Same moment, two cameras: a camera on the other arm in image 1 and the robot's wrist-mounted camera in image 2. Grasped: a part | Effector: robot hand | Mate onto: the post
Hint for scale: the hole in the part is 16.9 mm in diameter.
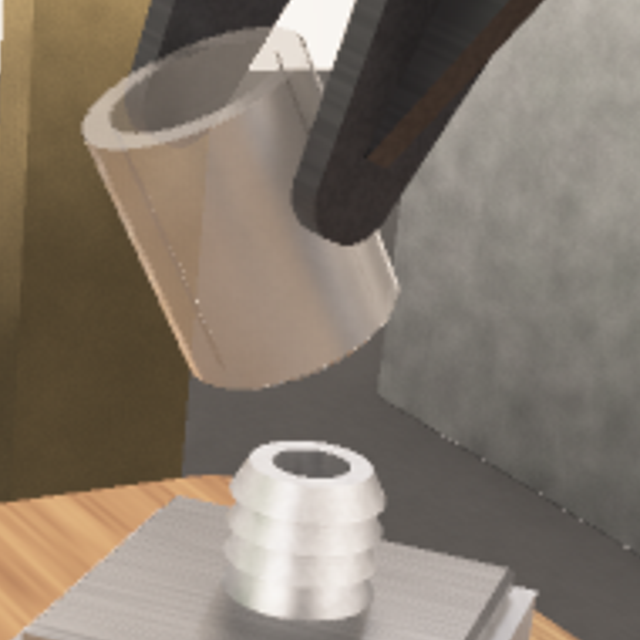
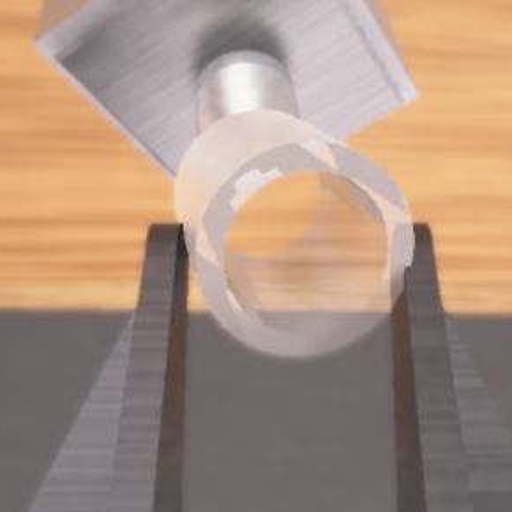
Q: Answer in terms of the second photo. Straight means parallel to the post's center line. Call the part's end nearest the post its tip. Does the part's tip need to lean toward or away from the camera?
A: It needs to lean toward the camera.
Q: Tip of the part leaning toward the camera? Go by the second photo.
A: No
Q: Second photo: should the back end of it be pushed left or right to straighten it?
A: left
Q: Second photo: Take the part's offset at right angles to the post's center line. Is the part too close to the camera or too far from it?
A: Too close
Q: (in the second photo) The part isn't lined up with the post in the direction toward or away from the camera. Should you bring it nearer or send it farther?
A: Farther
